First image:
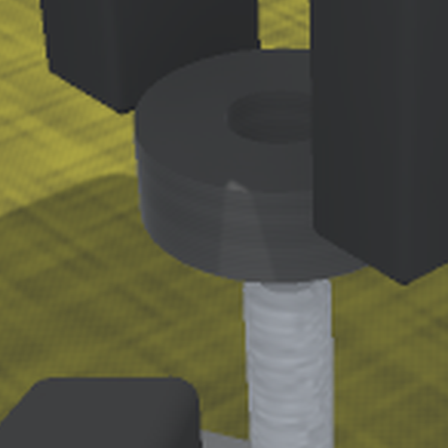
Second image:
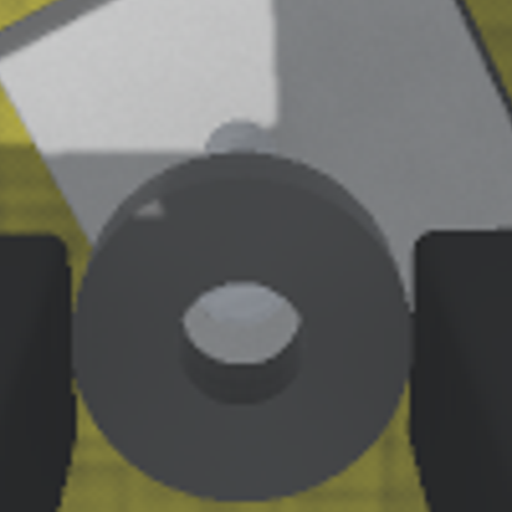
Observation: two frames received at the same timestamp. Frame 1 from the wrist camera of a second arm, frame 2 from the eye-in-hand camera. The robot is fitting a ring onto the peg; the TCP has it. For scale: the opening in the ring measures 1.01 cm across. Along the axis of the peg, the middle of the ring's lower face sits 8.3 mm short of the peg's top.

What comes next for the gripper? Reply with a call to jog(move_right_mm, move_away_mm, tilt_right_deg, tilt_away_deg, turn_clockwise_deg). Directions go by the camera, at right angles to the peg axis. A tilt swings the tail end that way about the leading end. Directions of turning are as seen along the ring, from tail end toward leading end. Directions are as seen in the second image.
jog(0.0, 0.3, 0, 0, 0)

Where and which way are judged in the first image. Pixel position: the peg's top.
x=286, y=276

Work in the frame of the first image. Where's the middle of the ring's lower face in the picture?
x=282, y=206

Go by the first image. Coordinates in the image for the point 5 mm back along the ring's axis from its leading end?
x=280, y=160

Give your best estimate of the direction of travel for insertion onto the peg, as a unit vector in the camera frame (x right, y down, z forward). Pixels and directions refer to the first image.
[-0.02, 0.77, 0.64]

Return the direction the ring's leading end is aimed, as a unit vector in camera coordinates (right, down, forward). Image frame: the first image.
[-0.02, 0.77, 0.64]

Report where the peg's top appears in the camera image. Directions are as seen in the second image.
x=241, y=283

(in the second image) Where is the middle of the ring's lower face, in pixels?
x=241, y=307

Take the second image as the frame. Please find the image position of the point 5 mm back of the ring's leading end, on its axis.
x=241, y=326

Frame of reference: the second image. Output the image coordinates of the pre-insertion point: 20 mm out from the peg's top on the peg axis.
x=241, y=357

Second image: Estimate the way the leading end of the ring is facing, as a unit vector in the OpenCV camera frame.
[0.02, -0.30, 0.95]

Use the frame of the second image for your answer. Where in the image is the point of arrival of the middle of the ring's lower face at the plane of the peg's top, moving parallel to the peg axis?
x=240, y=279

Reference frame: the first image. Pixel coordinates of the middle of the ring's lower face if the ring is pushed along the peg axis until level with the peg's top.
x=284, y=277
